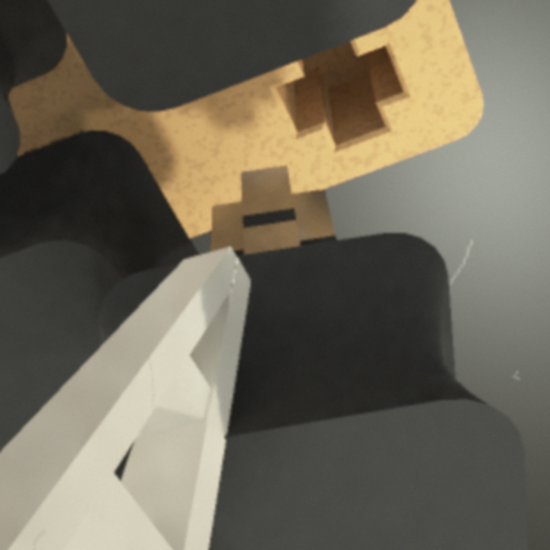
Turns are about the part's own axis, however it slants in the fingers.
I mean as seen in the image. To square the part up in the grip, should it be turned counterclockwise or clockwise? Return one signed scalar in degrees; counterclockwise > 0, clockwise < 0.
15.9

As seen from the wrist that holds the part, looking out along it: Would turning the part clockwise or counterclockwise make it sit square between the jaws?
counterclockwise

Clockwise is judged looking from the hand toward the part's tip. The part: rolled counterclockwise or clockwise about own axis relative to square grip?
clockwise

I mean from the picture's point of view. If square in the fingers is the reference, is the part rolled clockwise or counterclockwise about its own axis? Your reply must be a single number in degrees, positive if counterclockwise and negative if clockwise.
-15.9
